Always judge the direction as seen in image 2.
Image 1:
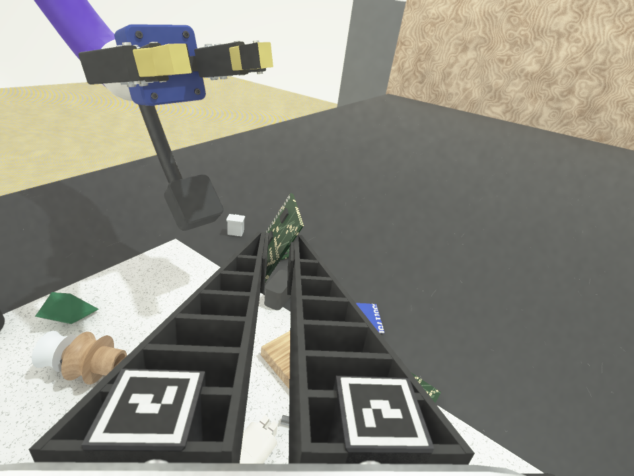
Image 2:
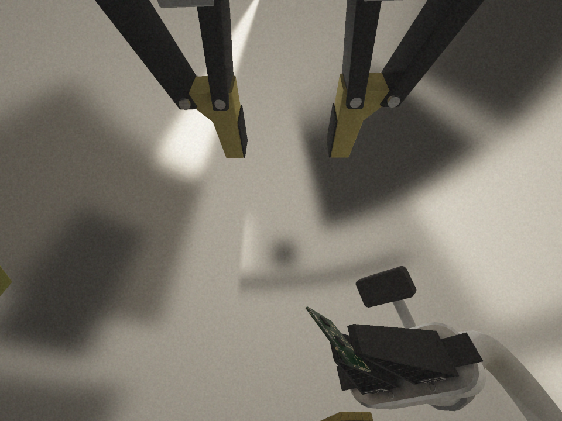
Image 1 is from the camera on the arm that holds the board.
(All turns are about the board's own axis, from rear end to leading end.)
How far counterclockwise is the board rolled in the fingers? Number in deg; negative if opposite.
+27
